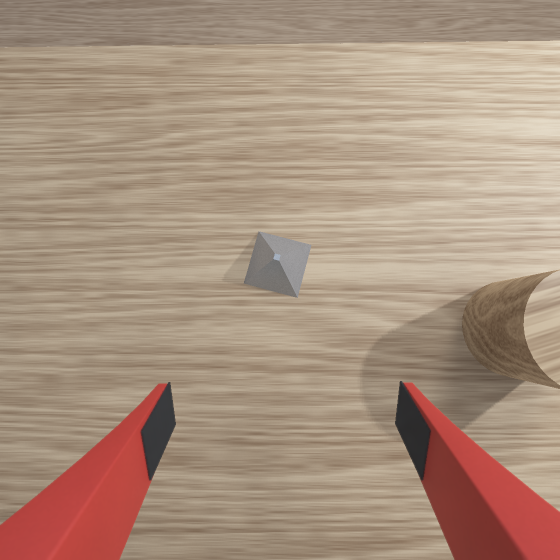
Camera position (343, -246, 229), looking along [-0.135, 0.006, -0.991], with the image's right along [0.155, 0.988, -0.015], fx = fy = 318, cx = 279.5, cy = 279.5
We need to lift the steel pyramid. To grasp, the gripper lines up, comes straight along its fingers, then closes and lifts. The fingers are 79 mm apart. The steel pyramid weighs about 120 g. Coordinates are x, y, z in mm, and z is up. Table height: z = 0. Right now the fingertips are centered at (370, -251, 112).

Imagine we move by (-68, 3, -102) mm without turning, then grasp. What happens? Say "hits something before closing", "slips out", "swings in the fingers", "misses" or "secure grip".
slips out

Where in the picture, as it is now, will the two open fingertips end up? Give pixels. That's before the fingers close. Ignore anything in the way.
(218, 266) and (330, 265)

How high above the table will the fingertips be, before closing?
10 mm

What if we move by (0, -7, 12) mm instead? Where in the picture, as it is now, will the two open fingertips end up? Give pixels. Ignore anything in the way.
(139, 416) and (389, 415)

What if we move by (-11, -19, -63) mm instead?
(175, 359) and (318, 358)
